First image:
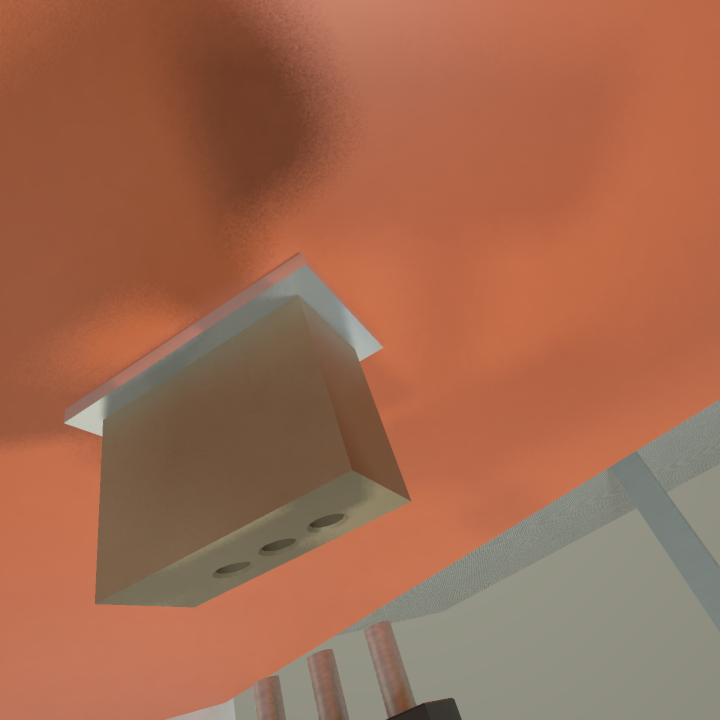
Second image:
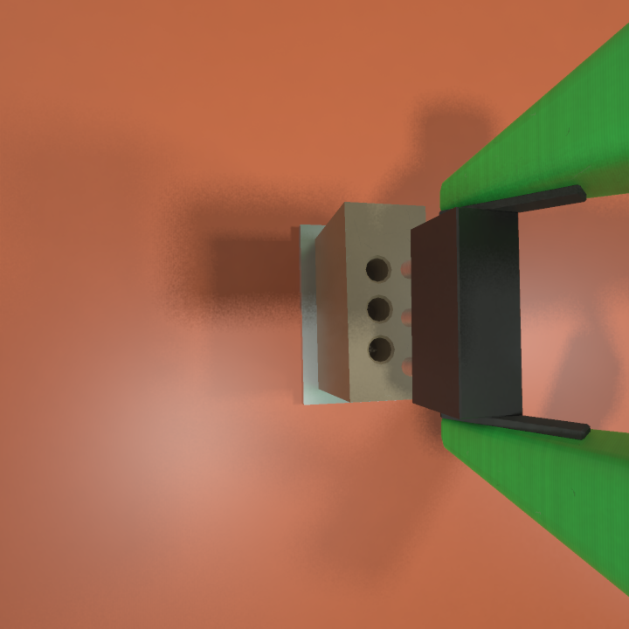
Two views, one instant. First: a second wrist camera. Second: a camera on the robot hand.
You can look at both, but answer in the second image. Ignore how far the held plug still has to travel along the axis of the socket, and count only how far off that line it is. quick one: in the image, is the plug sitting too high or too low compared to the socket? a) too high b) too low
b

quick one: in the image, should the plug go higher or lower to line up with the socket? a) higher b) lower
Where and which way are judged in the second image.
a

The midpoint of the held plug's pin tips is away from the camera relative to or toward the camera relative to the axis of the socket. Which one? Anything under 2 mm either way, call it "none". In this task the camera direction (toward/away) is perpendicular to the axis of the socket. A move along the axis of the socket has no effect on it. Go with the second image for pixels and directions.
none

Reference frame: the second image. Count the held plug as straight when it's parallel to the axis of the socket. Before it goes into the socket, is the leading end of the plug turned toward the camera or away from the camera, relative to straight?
toward

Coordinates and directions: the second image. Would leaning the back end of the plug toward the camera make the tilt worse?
No

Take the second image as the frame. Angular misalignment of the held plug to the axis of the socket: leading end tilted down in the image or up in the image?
Up

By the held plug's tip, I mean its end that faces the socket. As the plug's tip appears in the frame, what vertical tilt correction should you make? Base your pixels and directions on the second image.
Tip tilted down
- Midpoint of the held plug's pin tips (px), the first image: (319, 654)
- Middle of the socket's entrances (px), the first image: (279, 547)
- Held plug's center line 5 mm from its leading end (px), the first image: (327, 686)
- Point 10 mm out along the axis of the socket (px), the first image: (288, 599)
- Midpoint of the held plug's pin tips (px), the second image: (409, 317)
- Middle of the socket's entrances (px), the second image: (379, 309)
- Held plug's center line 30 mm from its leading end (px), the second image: (490, 312)
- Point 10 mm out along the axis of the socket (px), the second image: (392, 305)
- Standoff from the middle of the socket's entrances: 20.7 mm
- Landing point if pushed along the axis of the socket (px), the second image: (379, 323)
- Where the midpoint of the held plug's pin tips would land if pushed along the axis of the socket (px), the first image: (296, 539)

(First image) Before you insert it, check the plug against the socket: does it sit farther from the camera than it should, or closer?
Closer

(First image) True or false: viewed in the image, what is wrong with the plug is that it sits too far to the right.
True

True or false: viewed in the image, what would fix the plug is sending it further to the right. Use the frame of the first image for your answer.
False
